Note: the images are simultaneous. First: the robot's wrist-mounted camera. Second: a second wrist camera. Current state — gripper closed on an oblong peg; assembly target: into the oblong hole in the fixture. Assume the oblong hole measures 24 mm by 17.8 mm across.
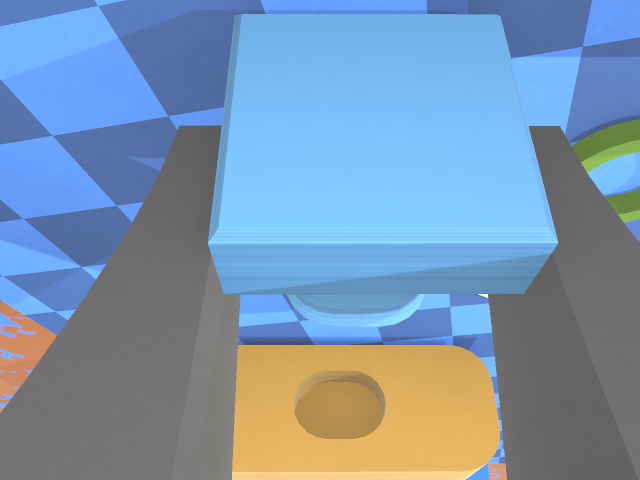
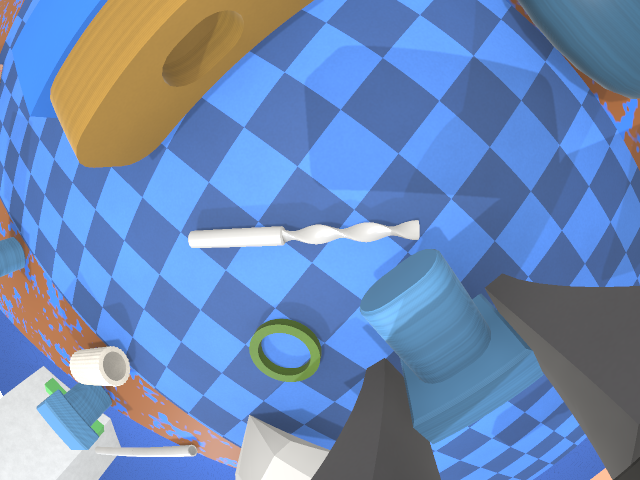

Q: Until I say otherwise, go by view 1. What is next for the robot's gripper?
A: It's lined up and straight, so guide it straight in.
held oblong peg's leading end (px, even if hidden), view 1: (355, 281)
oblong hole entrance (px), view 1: (339, 403)
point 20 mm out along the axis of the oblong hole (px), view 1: (342, 379)
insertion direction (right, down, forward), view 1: [0.00, 0.53, 0.85]
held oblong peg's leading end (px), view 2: (397, 279)
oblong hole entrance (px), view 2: (203, 49)
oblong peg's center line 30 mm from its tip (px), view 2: (459, 360)
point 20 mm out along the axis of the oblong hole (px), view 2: (252, 103)
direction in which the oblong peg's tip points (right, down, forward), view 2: [-0.64, -0.76, -0.09]
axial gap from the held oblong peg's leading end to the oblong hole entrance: 70 mm
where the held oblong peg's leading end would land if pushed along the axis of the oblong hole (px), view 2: (202, 50)
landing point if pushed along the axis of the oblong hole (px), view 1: (340, 405)
